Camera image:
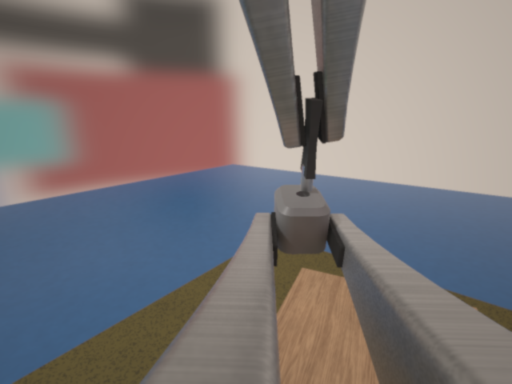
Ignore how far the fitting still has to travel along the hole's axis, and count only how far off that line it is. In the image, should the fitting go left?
Yes

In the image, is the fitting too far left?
No

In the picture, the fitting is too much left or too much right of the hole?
Too much right

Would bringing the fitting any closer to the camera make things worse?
No

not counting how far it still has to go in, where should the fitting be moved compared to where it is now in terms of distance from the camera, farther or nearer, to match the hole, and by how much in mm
nearer, 2.8 mm
